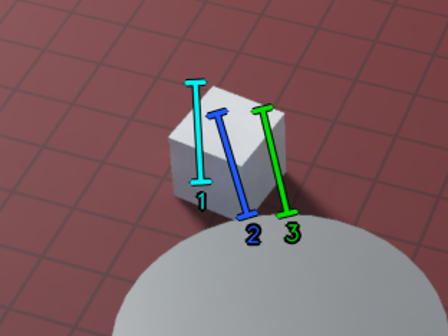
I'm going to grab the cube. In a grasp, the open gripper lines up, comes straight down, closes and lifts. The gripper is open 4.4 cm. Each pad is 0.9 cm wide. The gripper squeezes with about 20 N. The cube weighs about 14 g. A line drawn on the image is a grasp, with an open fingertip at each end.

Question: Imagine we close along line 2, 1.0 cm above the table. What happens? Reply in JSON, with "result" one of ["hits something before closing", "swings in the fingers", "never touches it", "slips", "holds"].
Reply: {"result": "holds"}
